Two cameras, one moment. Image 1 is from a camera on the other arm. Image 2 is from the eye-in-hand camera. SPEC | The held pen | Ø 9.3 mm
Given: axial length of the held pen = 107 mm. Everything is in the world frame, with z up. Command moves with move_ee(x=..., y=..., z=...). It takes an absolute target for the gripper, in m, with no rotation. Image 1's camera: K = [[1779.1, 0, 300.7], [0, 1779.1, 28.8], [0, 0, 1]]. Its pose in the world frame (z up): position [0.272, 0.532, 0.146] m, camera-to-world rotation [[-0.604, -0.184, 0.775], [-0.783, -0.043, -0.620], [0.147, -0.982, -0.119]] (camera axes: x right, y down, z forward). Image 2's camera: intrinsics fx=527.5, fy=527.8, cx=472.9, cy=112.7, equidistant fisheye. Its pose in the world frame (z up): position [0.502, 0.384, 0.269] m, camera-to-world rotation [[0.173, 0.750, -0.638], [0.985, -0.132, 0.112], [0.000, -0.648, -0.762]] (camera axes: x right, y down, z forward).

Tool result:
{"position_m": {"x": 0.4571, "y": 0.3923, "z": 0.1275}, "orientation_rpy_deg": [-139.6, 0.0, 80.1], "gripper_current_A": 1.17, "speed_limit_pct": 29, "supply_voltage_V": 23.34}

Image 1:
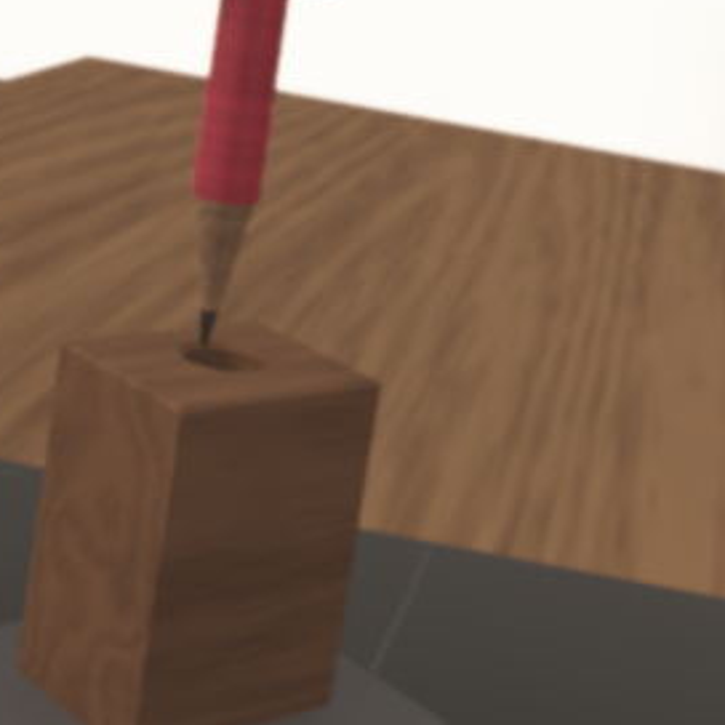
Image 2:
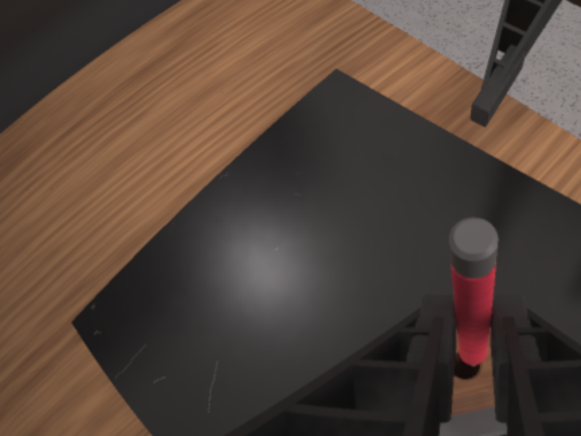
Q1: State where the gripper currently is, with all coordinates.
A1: {"x": 0.4571, "y": 0.3923, "z": 0.1275}

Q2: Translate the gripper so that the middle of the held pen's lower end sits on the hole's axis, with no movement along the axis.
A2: move_ee(x=0.4560, y=0.3893, z=0.1275)
